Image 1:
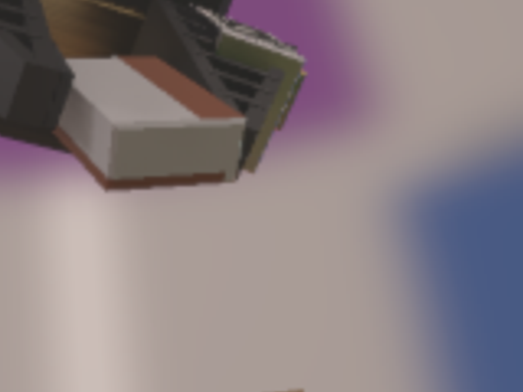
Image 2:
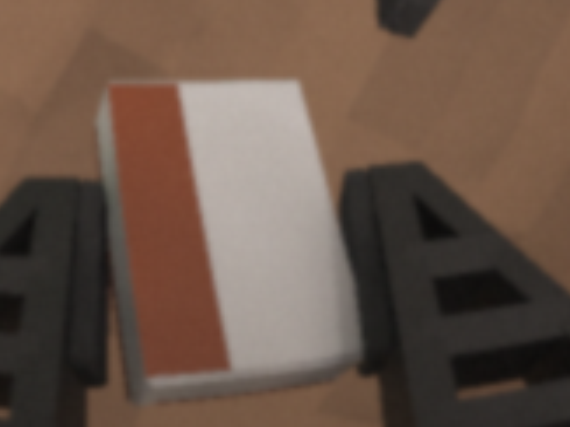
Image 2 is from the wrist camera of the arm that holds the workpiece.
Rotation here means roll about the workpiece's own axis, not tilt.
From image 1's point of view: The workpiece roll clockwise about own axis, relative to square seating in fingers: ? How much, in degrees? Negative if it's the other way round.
-15
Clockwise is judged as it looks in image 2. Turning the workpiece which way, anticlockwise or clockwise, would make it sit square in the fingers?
Anticlockwise
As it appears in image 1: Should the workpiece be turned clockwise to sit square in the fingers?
Yes
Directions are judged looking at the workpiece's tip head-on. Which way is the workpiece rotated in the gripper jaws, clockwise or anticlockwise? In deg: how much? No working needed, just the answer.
15 deg anticlockwise
